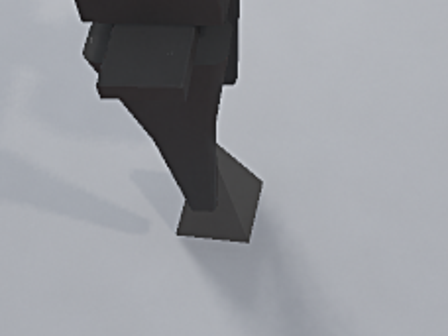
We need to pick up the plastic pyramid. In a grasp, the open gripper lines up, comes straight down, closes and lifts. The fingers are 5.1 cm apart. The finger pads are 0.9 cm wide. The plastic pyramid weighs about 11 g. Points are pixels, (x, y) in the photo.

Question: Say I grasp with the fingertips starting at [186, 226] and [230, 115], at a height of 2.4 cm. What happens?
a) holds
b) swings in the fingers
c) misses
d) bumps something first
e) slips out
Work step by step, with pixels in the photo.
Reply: Way in: clear.
The fingers overlap it by 1.6 cm from their tips.
Width at the pads: 1.3 cm
Once gripped, the pads press on it about 15° from head-on.
Weight: about 11 g
Center of mass: [216, 190], 0.1 cm horizontally from the middle of where it's gripped
The pads can hold that.
Answer: a
